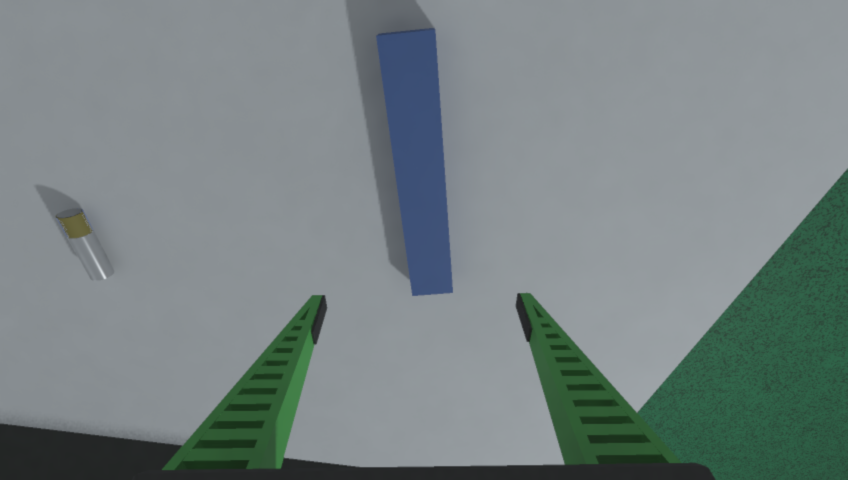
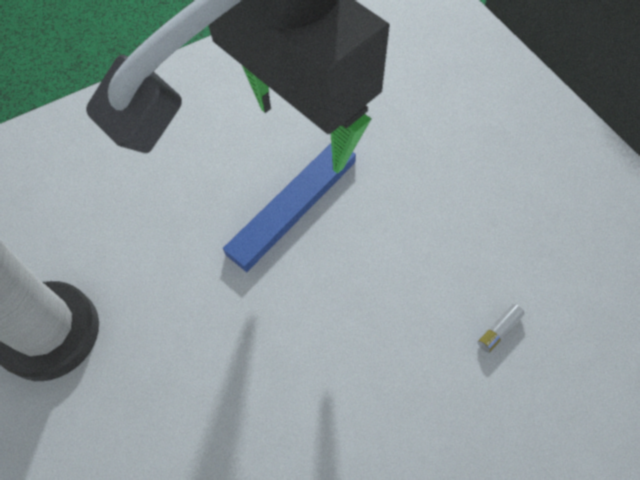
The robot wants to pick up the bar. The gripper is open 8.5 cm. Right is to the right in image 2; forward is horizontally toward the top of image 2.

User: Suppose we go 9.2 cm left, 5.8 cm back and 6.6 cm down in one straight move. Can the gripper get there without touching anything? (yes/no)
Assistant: yes
